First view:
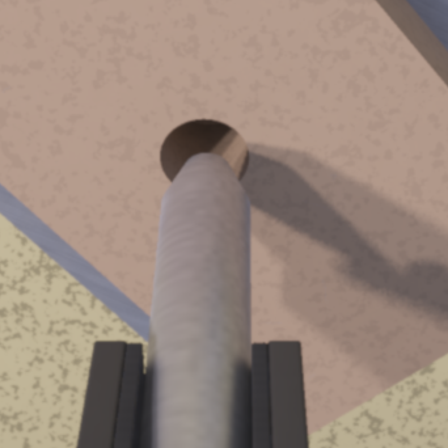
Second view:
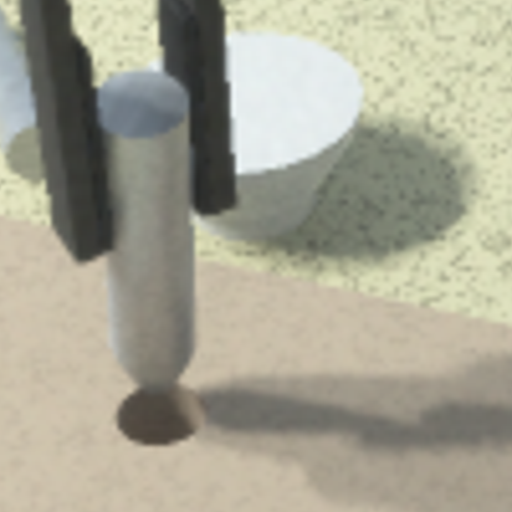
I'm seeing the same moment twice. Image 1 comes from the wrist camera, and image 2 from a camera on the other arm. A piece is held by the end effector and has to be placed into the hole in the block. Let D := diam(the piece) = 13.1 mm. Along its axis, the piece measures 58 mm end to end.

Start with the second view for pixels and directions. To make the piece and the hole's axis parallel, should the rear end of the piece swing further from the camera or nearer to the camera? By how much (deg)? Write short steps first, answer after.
If it were straight, the piece would be seen about 49° from end-on
It's seen about 39° from end-on
Its rear end leans 49 - 39 = 10° nearer to the camera, so its tip points further from the camera
=> Further, 10°
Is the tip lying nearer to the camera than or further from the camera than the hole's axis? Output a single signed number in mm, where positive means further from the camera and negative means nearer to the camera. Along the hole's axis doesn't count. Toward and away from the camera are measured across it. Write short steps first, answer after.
The second view: tip at (156, 375), hole at (161, 414)
The first view: tip at (207, 170), hole at (204, 157)
Let g be the gap along the axis, d the offset away from the second view's camera, and s the offset to the right in the second view
s ≈ 0.0 mm
In the second view it looks 6.1 mm out along the axis: 0.74 g + 0.67 d = 6.1
In the first view it looks 1.9 mm out along the axis: 0.53 g - 0.82 d + 0.22 s = 1.9
Solving: g = 6.5 mm, d = 1.9 mm
=> 1.9
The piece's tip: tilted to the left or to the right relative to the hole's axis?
Left
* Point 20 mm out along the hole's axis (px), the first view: (200, 233)
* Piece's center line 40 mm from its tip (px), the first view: (197, 400)
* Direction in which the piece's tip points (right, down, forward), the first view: [0.01, -0.60, 0.80]
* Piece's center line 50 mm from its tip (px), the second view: (142, 147)
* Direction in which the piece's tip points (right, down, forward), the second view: [0.00, 0.61, 0.79]
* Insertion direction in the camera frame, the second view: [0.08, 0.73, 0.68]
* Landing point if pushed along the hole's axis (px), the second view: (160, 405)
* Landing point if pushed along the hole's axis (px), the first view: (208, 148)
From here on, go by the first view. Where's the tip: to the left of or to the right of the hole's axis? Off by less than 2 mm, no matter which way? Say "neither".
neither
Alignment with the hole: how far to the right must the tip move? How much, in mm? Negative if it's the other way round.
-0.6
